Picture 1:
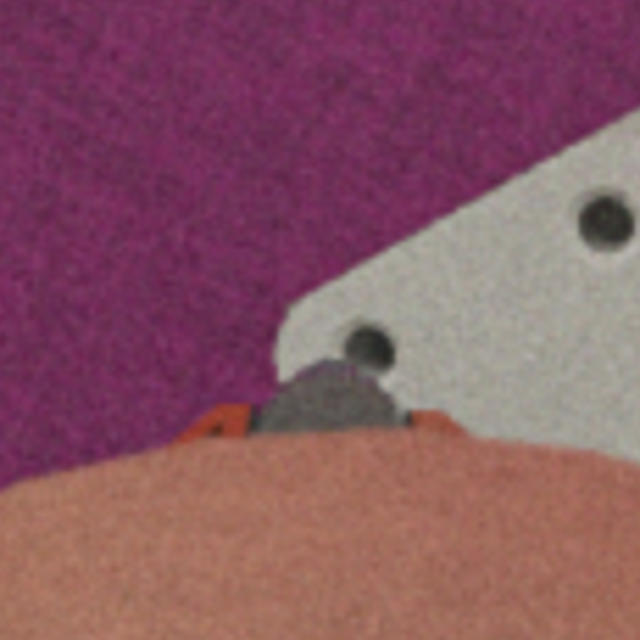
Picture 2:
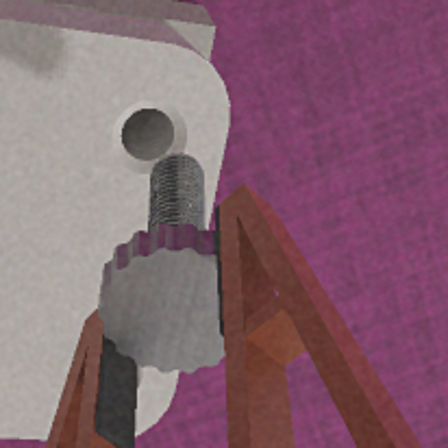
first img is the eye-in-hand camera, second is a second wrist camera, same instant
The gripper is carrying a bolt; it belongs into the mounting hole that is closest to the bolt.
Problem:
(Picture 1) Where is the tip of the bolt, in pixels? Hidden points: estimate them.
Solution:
(328, 382)
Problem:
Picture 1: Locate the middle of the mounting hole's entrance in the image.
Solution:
(366, 356)
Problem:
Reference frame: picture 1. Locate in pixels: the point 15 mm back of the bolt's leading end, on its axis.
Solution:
(329, 409)
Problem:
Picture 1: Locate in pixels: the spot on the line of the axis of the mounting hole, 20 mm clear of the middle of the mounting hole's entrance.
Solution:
(332, 382)
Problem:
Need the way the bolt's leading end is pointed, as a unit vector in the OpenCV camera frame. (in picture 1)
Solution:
[0.00, -0.29, 0.96]
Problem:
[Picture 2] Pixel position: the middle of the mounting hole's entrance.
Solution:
(149, 137)
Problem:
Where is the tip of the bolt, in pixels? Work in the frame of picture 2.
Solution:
(177, 175)
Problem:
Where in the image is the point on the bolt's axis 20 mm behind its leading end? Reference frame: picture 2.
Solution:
(176, 251)
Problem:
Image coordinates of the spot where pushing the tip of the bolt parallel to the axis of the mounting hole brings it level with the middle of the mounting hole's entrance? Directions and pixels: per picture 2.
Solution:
(151, 136)
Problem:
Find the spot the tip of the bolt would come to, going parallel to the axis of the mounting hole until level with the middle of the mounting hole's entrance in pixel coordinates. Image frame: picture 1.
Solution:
(363, 355)
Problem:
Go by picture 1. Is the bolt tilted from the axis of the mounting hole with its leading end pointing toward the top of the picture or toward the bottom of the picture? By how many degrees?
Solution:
up, 1°
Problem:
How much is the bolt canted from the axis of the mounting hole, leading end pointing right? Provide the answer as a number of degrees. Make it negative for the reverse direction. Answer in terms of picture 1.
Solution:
-16
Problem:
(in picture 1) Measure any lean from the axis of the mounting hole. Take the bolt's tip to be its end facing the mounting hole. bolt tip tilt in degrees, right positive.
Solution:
-16
